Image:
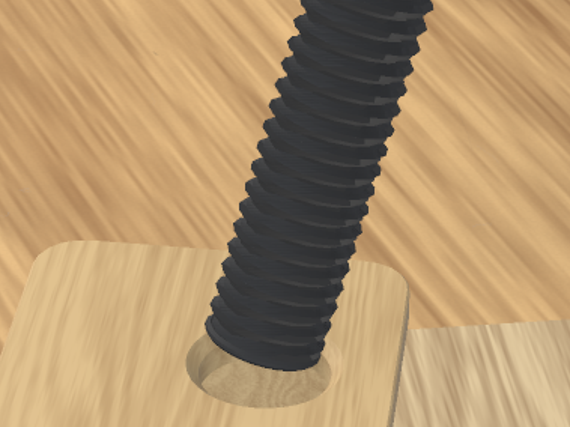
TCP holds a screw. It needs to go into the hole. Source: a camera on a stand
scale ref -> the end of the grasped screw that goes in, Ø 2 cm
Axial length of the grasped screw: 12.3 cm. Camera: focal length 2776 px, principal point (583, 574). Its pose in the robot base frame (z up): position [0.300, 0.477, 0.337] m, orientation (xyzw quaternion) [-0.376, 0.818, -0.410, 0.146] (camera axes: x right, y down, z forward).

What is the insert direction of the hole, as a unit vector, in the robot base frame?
[0.00, 0.00, -1.00]

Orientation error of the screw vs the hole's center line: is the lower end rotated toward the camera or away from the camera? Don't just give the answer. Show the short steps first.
If it were straight, the screw would be seen about 56° from end-on
It's seen about 67° from end-on
Its top leans 67 - 56 = 11° away from the camera, so its lower end points toward the camera
So: Toward

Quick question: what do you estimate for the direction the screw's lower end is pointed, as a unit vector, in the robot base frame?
[0.03, 0.32, -0.95]

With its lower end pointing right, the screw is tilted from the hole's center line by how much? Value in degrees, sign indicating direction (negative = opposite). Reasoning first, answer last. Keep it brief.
Lower end at (261, 344)
50 mm back along its center line: (349, 58)
If it were straight, that would be at (260, 68)
The difference has a component of 89.8 px right
At about 6.58 px/mm, that's 89.8 / 6.58 = 13.6 mm
Its top leans asin(13.6 / 50) = 16° that way, so its lower end points left
So: -16

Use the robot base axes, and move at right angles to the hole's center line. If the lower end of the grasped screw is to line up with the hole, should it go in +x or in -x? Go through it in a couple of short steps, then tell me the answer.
Move right ≈ 0.5 mm, along [-0.61, -0.80, 0.00]
Move away from the camera ≈ -0.8 mm, along [0.80, -0.61, 0.00]
x: 0.5 × -0.61 + -0.8 × 0.8 = -0.9 mm
So: -x

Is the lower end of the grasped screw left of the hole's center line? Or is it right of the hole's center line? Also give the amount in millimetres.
Left, 0.5 mm

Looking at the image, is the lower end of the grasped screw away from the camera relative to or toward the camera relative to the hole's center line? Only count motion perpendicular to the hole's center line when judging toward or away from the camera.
Away

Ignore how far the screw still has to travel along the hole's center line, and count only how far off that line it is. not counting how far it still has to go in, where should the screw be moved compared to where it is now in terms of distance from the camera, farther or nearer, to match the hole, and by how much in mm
nearer, 0.8 mm

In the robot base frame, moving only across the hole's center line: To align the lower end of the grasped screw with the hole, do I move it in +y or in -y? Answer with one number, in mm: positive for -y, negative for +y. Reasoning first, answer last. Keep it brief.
Move right ≈ 0.5 mm, along [-0.61, -0.80, 0.00]
Move away from the camera ≈ -0.8 mm, along [0.80, -0.61, 0.00]
y: 0.5 × -0.8 + -0.8 × -0.61 = 0.1 mm
So: -0.1

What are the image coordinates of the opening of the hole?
(265, 362)

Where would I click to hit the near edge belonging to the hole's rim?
(265, 401)

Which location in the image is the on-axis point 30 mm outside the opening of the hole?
(264, 203)

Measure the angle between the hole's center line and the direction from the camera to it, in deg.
56 deg

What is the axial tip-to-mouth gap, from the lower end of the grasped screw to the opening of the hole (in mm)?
3.1 mm

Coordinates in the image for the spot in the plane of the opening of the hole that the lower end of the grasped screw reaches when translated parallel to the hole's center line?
(261, 360)
